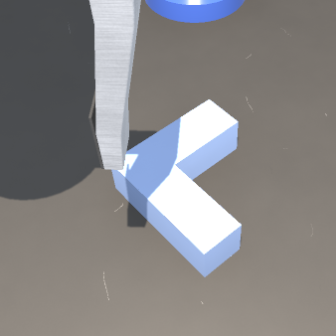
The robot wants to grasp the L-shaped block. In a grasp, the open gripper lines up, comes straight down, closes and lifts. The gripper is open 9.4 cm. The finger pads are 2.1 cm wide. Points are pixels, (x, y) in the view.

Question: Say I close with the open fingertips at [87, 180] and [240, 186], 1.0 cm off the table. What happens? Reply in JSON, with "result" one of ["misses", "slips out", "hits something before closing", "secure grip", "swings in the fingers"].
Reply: {"result": "secure grip"}
